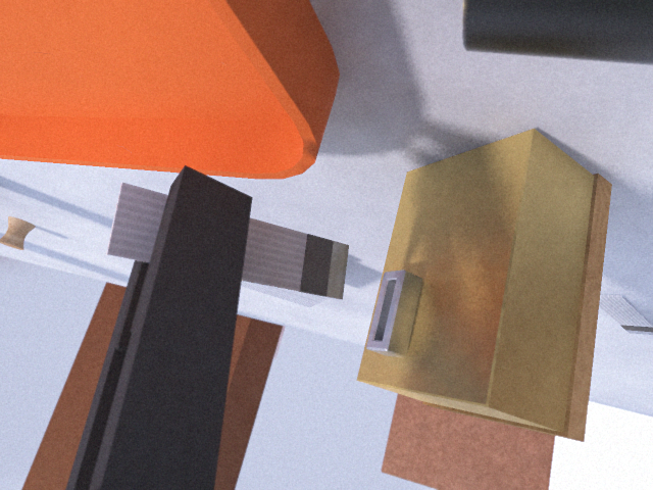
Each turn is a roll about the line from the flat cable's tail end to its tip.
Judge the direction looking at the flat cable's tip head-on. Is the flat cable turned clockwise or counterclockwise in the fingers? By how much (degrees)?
counterclockwise, 26 degrees
